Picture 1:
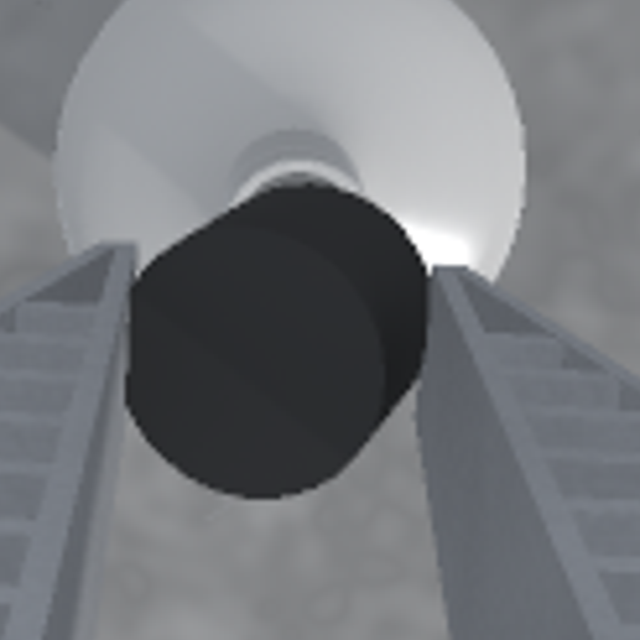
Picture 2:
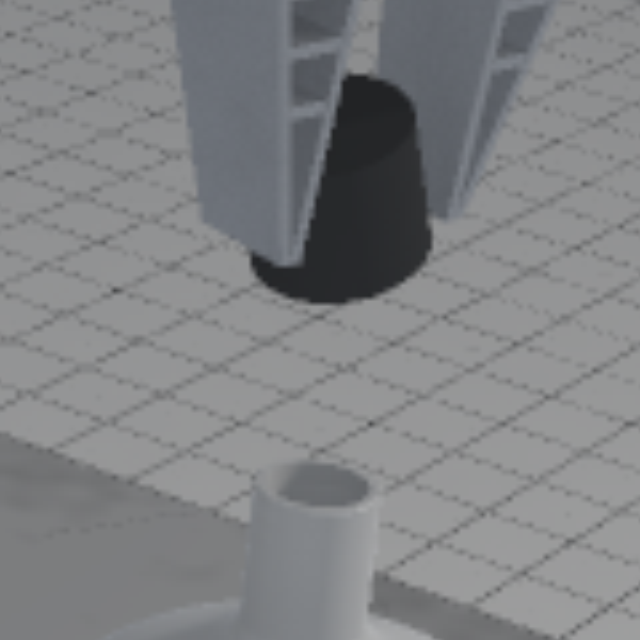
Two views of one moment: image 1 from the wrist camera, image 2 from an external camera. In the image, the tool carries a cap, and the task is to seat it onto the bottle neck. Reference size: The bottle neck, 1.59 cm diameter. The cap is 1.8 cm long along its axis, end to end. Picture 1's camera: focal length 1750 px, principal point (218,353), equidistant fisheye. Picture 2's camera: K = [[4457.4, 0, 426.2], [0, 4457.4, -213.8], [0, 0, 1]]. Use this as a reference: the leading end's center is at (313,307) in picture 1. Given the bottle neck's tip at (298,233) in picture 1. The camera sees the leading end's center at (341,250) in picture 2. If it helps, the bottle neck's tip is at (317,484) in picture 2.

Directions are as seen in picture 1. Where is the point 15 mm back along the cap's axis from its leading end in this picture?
(260,353)
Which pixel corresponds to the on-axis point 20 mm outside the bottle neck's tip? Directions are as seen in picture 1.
(305,281)
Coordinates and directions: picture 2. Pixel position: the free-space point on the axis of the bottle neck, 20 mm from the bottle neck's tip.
(334,333)
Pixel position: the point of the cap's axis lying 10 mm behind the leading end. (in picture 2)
(331,183)
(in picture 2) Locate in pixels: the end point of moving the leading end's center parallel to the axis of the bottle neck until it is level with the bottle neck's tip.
(316,482)
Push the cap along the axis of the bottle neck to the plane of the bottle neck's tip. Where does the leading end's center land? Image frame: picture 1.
(302,228)
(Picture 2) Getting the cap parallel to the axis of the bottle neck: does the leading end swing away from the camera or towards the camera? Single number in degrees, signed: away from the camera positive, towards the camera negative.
-15
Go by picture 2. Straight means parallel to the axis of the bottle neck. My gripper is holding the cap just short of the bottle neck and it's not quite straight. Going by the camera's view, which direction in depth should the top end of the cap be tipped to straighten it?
Away from the camera
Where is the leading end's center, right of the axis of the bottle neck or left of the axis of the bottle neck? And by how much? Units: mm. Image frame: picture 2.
0 mm
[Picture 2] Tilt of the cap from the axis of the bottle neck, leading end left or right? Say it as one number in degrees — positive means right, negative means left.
12
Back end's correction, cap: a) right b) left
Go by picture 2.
a
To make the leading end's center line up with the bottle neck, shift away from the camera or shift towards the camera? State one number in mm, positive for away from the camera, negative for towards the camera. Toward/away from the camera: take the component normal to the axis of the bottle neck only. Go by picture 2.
-1
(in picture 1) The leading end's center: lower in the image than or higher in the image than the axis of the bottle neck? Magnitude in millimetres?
Higher, 1 mm
